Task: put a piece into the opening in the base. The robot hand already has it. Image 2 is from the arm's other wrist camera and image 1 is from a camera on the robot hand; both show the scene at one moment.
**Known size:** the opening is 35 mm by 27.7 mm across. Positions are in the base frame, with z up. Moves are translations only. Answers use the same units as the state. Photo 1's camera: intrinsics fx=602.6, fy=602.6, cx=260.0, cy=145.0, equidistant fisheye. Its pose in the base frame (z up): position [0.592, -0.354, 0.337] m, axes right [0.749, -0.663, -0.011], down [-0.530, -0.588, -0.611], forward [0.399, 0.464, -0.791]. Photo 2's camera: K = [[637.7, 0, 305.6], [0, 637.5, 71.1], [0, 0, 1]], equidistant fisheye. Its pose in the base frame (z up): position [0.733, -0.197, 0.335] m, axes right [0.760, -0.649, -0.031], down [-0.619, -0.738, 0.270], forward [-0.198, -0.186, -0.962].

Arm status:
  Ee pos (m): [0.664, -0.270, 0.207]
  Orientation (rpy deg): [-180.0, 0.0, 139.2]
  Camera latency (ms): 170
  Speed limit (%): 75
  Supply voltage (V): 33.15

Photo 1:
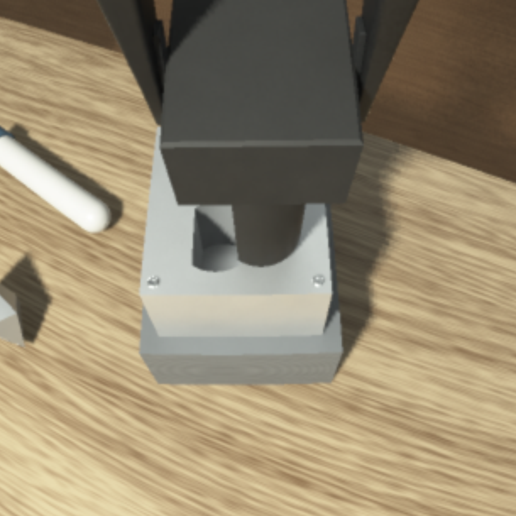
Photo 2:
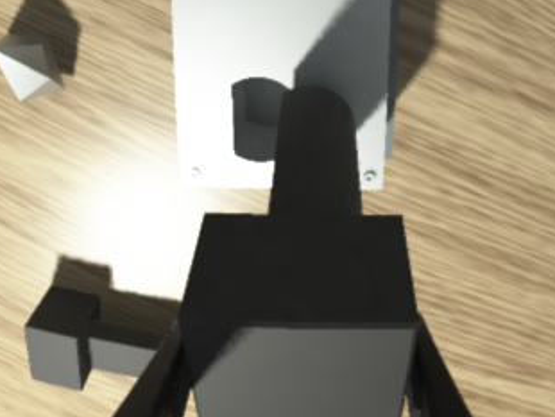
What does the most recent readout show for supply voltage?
33.15 V

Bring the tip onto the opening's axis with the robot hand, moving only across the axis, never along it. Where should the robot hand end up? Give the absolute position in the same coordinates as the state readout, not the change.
[0.649, -0.258, 0.207]
